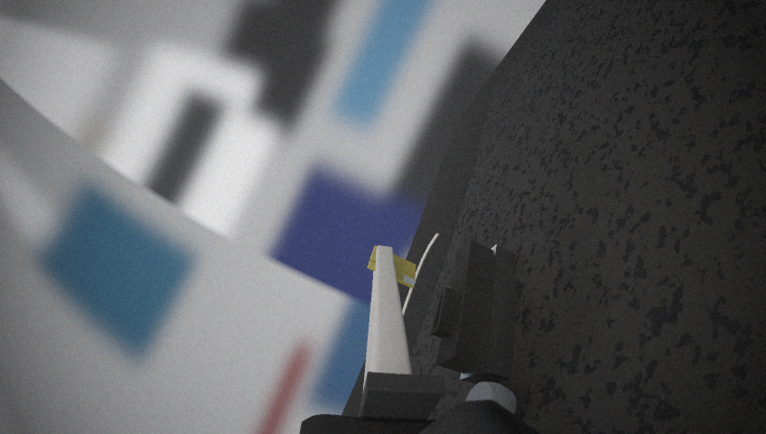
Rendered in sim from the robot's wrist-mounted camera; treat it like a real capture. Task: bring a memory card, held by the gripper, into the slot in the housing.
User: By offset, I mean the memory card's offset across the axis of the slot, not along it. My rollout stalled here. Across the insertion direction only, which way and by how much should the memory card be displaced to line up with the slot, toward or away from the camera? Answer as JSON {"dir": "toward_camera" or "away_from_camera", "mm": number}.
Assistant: {"dir": "toward_camera", "mm": 8.8}

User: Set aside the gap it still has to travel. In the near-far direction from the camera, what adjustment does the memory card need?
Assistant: Move it nearer the camera.

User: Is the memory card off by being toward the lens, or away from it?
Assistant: Away from the lens, 8.8 mm.

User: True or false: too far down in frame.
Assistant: False
